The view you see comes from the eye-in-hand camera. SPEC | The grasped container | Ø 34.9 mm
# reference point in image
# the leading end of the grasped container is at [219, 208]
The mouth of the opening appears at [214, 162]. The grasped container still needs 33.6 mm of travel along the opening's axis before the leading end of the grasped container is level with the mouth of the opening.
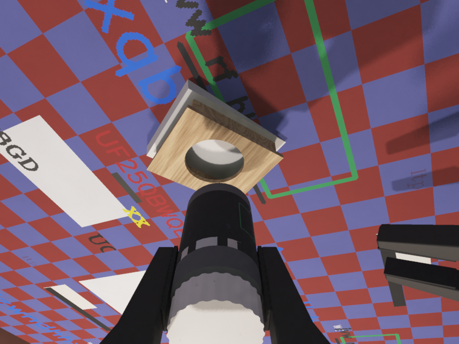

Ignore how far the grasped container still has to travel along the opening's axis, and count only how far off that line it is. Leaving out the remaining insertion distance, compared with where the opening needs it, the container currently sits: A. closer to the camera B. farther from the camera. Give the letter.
B
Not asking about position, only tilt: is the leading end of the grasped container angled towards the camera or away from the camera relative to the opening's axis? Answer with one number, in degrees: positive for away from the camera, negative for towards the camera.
19
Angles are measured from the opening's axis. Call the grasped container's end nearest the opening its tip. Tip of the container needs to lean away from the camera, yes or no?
No
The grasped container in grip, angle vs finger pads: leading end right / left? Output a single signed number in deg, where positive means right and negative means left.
0
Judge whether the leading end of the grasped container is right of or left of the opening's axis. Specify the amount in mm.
4.3 mm right
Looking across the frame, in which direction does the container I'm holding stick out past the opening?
To the right.
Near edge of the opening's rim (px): [215, 139]
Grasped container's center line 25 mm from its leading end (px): [218, 237]
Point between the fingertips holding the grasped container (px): [217, 255]
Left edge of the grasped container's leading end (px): [191, 207]
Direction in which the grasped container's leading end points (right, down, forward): [-0.02, -0.45, 0.89]
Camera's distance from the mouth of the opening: 19.8 cm
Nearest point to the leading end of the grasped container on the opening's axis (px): [211, 204]
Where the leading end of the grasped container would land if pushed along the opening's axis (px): [221, 166]
